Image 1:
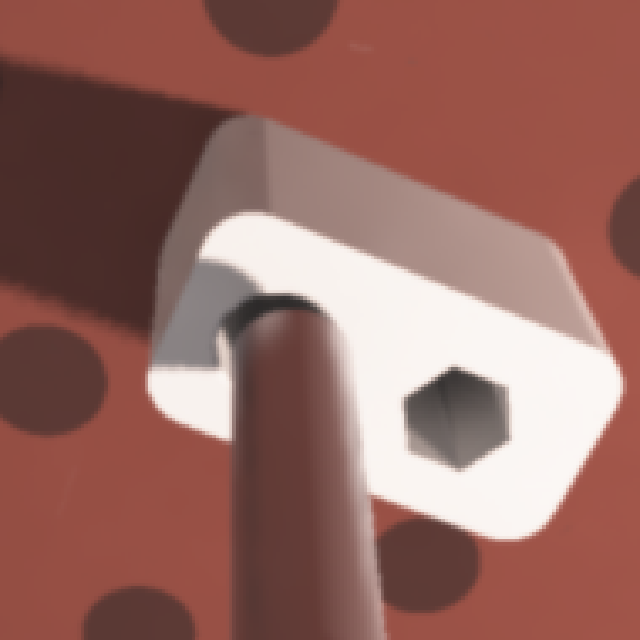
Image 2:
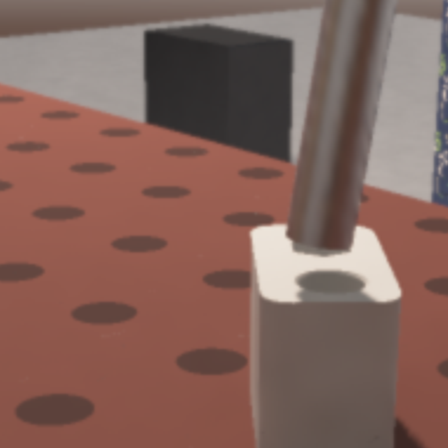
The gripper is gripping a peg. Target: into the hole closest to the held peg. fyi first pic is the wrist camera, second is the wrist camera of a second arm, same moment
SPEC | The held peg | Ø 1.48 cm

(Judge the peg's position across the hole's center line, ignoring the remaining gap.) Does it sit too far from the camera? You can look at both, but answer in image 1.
No.
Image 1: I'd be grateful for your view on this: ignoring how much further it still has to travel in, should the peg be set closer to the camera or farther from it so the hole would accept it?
farther
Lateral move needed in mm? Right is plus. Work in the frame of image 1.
-1.7 mm
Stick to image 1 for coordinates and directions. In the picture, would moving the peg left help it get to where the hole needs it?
Yes
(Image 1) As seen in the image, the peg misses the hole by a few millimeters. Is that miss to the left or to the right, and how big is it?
To the right, 1.7 mm
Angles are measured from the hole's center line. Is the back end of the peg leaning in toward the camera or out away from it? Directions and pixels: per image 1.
away
